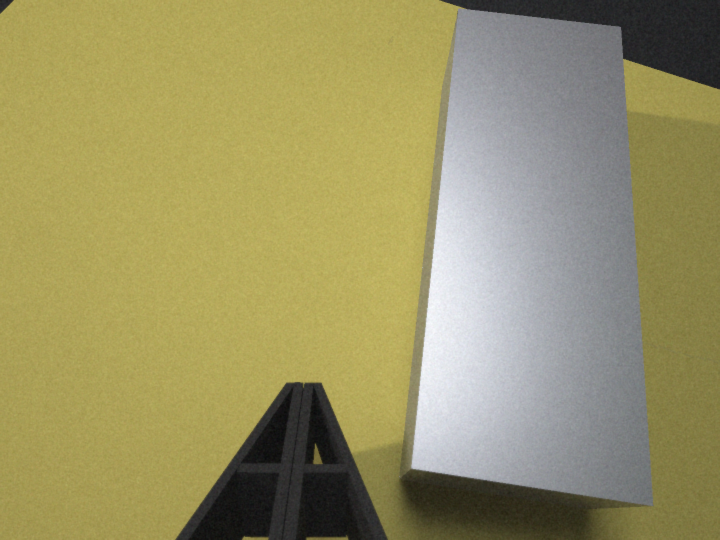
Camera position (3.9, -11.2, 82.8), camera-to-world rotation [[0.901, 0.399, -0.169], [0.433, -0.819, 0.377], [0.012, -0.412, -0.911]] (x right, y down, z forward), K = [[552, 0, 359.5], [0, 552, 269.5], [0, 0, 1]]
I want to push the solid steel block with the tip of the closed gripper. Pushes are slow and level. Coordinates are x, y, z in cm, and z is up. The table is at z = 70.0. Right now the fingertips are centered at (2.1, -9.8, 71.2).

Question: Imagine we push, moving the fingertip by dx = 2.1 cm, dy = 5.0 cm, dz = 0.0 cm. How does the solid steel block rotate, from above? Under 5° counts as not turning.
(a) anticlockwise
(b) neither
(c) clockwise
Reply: a

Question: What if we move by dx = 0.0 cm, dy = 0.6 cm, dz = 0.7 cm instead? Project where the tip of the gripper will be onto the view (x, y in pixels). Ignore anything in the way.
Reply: (317, 377)
